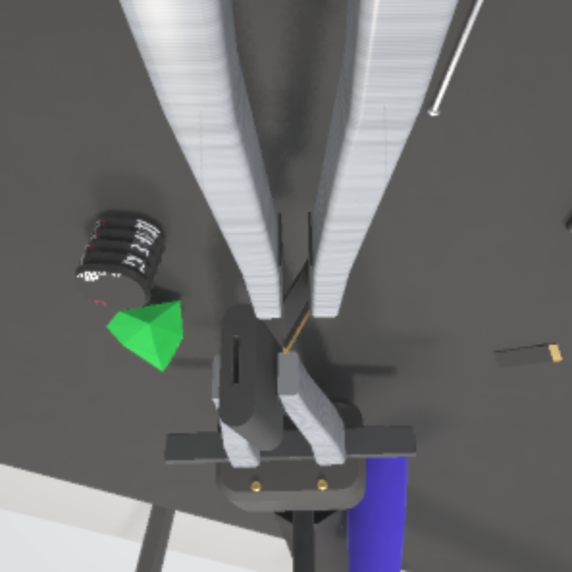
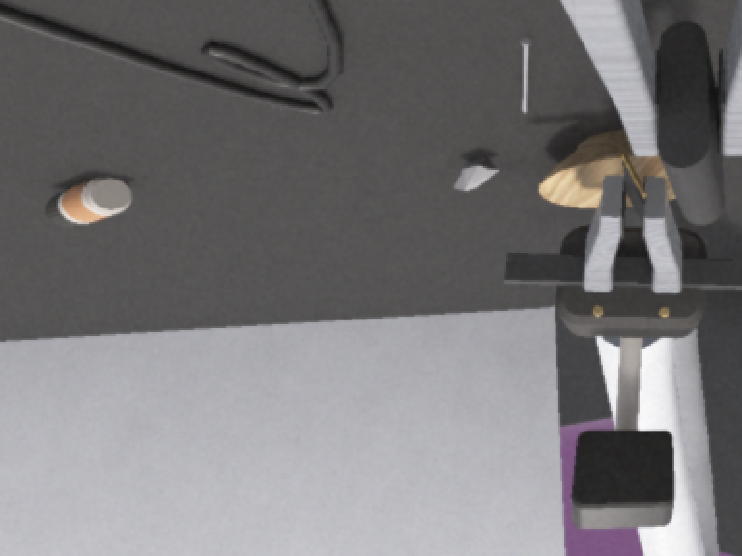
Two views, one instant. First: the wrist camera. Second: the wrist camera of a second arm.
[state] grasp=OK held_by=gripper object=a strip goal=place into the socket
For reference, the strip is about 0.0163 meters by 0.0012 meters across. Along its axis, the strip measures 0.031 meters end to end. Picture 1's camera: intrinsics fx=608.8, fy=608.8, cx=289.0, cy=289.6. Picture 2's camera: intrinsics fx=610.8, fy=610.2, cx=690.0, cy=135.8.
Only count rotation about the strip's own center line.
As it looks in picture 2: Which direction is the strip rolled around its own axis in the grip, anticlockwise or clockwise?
anticlockwise
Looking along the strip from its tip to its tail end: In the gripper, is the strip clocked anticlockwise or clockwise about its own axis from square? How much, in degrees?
28° anticlockwise
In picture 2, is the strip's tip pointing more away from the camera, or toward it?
toward
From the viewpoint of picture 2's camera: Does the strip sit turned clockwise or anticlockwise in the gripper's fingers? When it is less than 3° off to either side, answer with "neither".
anticlockwise
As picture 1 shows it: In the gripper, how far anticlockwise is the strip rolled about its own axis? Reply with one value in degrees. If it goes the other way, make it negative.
-28
